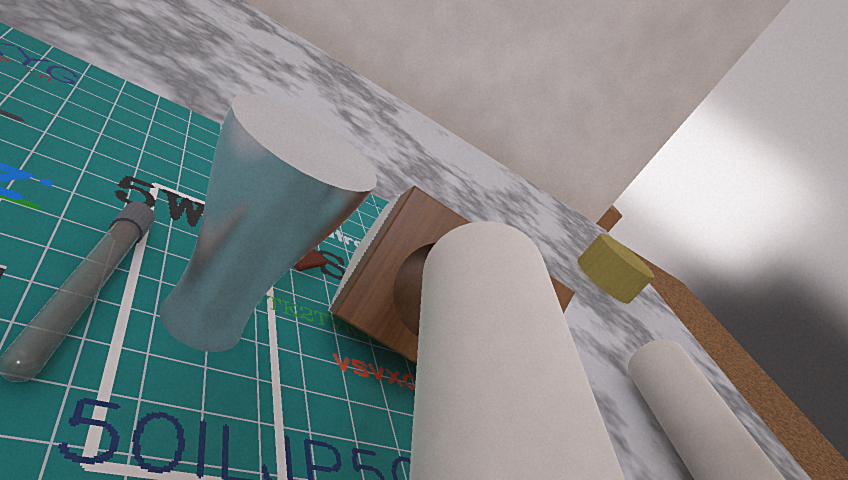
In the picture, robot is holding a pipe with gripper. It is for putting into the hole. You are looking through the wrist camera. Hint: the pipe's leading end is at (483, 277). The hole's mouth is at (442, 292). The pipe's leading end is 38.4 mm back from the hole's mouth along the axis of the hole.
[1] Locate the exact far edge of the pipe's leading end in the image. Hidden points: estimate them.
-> (543, 287)
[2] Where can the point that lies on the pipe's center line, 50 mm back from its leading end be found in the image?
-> (499, 389)
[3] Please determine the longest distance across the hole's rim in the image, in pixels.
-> 101 px
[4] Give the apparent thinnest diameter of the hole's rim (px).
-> 96 px
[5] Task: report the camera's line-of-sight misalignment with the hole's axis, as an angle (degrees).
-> 15.4°
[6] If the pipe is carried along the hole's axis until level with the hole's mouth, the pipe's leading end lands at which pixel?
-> (447, 277)
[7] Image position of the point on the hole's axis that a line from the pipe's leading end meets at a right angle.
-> (477, 295)
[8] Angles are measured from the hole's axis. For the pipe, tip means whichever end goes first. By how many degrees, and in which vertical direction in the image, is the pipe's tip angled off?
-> 28.9° up
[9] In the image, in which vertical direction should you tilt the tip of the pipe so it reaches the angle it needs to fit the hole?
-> Down
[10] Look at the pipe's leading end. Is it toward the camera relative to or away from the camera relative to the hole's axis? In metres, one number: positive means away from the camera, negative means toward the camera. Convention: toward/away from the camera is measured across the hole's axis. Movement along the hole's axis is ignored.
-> 0.002
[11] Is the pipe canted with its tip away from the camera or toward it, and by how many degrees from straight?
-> Tip away from the camera, 13.6°
